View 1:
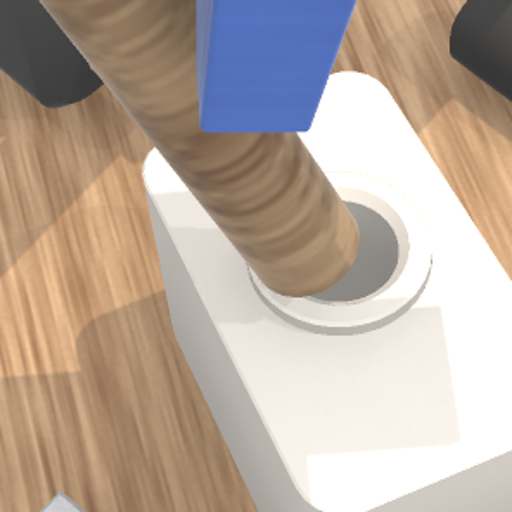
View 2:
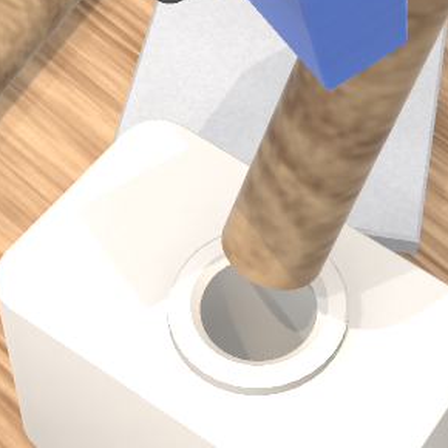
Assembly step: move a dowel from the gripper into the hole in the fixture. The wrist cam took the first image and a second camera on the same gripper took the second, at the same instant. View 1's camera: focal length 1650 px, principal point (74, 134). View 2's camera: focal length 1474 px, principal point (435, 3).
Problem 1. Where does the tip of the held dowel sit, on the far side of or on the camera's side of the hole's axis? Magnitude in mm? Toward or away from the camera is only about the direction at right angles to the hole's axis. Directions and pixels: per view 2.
4.6 mm to the far side
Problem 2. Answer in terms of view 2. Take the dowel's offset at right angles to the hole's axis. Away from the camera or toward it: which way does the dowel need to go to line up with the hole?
toward
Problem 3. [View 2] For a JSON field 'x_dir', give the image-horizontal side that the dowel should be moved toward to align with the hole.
left
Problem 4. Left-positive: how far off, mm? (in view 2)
-1.2 mm
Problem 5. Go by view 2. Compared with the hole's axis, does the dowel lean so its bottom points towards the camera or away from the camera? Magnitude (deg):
11.1° towards
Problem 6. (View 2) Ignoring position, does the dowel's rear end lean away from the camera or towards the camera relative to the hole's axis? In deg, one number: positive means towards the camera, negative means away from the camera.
-11.1
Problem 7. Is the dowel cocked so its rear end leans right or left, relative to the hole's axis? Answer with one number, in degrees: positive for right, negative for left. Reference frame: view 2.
15.1
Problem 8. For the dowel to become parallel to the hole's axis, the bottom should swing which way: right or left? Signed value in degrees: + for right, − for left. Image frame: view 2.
15.1
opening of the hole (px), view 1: (338, 244)
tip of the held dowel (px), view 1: (306, 247)
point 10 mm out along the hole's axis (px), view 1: (336, 195)
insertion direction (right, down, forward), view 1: [0.15, 0.59, 0.79]
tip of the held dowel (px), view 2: (272, 247)
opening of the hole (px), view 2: (259, 302)
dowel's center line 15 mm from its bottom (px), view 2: (314, 158)
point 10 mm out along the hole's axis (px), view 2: (262, 257)
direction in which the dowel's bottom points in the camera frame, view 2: [-0.37, 0.75, 0.56]
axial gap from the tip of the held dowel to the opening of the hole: 4.6 mm
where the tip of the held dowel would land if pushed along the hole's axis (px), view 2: (271, 268)
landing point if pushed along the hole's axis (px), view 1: (307, 269)
